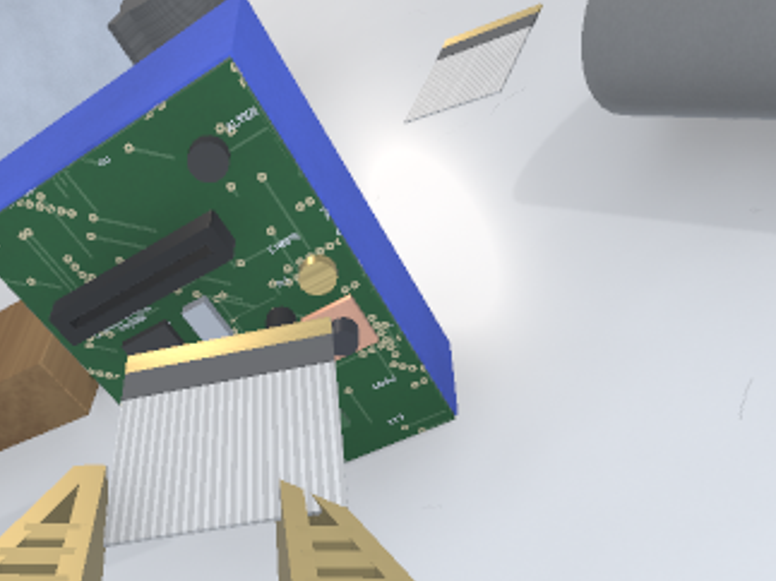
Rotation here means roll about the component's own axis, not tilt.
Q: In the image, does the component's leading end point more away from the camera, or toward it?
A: away
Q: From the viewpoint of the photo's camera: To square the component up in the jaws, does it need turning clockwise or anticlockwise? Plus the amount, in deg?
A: 15° clockwise
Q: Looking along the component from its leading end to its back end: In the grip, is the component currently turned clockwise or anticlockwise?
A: clockwise
